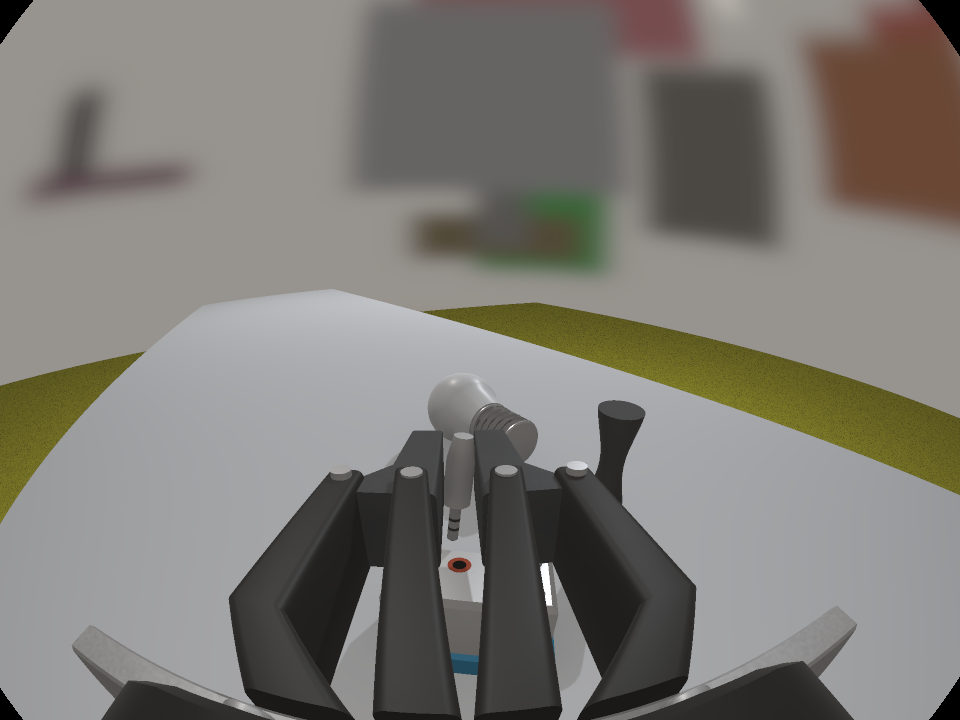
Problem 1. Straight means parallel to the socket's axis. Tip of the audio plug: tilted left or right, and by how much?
Left by 5°

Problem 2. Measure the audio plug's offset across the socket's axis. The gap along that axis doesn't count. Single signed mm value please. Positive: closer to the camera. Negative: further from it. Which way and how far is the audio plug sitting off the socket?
-10.5

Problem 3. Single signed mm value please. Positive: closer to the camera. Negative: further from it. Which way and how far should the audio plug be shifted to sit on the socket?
10.5

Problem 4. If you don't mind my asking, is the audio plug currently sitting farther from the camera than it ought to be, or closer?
farther

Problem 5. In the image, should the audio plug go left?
No

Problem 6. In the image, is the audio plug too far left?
Yes

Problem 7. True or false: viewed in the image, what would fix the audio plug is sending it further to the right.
True
